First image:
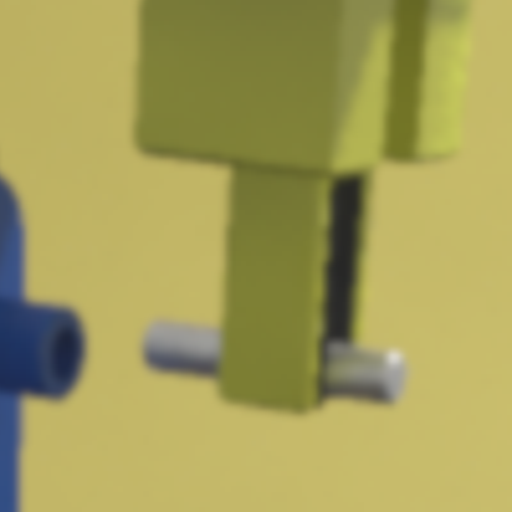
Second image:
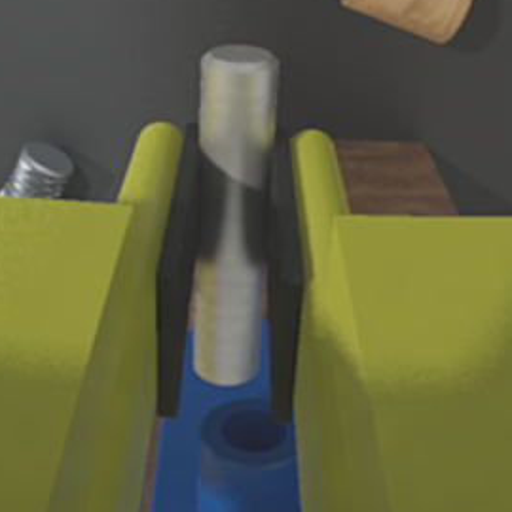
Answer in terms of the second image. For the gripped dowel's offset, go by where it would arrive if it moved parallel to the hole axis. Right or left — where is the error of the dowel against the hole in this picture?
Left
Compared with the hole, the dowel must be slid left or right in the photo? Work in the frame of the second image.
Right
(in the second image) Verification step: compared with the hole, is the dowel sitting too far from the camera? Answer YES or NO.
NO
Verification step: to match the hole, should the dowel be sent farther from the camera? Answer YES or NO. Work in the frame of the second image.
YES
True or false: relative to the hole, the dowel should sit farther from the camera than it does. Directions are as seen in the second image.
True
